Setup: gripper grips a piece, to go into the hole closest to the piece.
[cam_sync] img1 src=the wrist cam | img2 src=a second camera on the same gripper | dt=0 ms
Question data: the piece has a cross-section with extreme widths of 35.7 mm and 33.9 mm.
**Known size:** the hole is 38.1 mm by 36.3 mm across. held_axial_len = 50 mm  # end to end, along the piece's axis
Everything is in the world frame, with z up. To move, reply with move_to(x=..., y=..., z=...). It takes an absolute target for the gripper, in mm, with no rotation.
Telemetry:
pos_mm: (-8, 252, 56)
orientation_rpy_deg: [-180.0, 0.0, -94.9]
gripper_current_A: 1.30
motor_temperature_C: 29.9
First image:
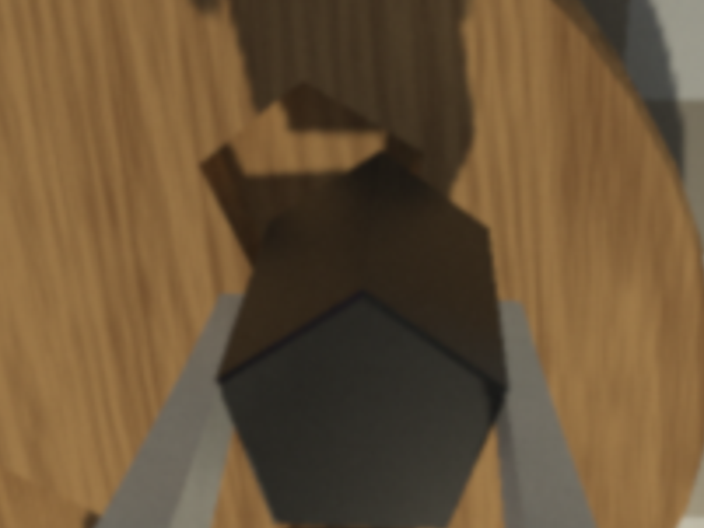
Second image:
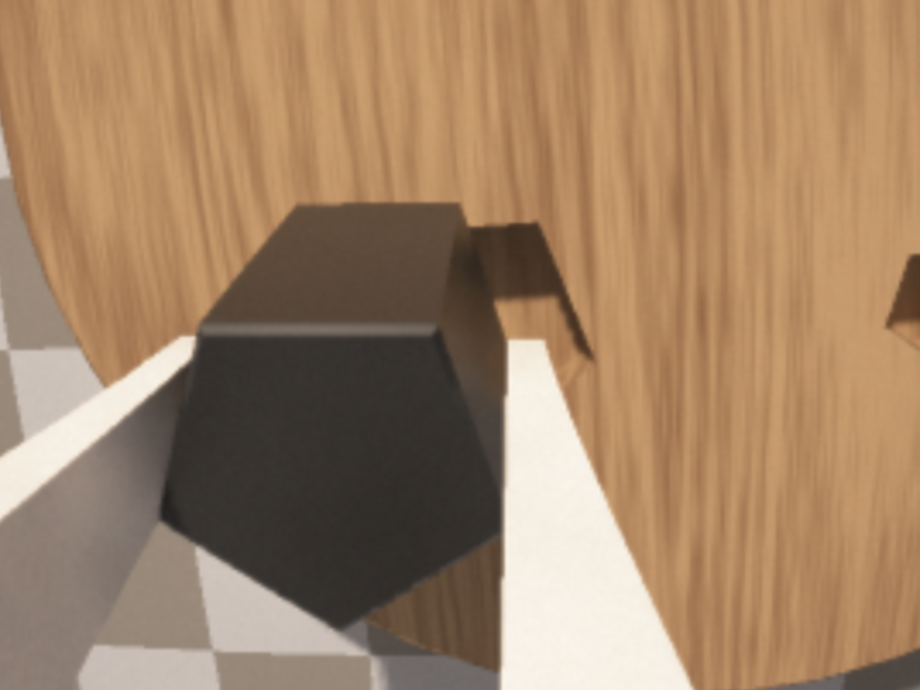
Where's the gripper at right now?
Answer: (-8, 252, 56)
